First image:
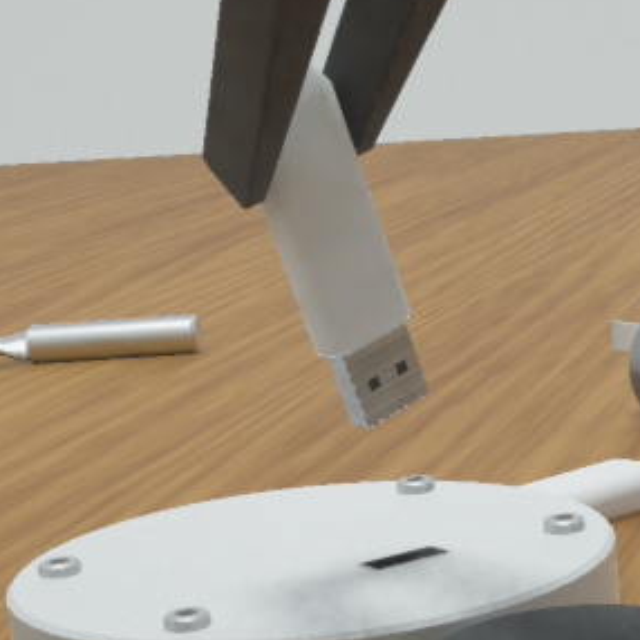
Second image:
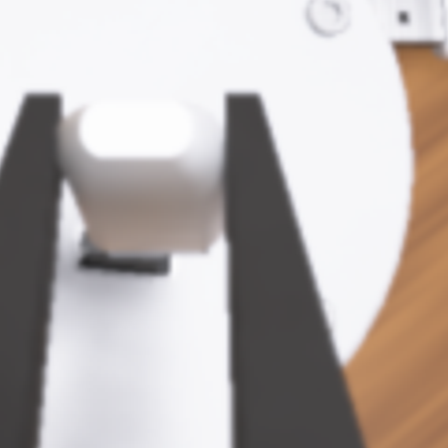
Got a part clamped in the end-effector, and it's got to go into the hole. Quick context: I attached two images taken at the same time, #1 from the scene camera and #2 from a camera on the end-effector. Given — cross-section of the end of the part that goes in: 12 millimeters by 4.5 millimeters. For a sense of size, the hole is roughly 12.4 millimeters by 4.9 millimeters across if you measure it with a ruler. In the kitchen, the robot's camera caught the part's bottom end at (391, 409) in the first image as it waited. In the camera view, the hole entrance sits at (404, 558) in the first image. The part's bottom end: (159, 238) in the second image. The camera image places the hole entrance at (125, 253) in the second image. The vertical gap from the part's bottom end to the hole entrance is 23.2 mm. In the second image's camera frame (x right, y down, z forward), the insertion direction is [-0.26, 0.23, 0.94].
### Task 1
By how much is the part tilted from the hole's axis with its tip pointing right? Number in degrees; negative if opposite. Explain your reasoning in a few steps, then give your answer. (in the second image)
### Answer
Tip at (159, 238)
50 mm back along its center line: (138, 139)
If it were straight, that would be at (289, 149)
The difference has a component of 145.1 px left
At about 10.33 px/mm, that's 145.1 / 10.33 = 14.0 mm
Its back end leans asin(14.0 / 50) = 16° that way, so its tip points right
Final answer: 16
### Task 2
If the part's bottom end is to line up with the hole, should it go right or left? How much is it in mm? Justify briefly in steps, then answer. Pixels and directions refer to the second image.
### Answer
Tip at (159, 238), hole at (125, 253)
Gap along the axis ≈ 23.2 mm
Pushed straight in, it lands at (115, 268)
Its miss has a component of 9.4 px left
Scale that way ≈ 7.53 px/mm
Offset = 9.4 / 7.53 = 1.2 mm
Final answer: Right, 1.2 mm
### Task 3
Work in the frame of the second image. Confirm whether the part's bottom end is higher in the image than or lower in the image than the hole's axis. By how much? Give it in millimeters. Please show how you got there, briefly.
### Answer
Tip at (159, 238), hole at (125, 253)
Gap along the axis ≈ 23.2 mm
Pushed straight in, it lands at (115, 268)
Its miss has a component of 14.9 px down in the image
Scale that way ≈ 7.64 px/mm
Offset = 14.9 / 7.64 = 2.0 mm
Final answer: Lower, 2.0 mm
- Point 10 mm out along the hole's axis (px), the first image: (398, 493)
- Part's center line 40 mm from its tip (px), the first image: (300, 154)
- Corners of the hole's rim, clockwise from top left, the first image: (360, 564), (430, 546), (448, 552), (377, 569)
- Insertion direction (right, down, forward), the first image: [0.07, 0.97, 0.22]
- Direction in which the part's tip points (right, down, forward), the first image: [0.29, 0.88, 0.37]
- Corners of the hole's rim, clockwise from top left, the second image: (80, 229), (173, 240), (170, 277), (77, 266)
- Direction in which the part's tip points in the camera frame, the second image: [0.03, 0.25, 0.97]
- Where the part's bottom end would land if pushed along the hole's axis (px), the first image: (405, 562)
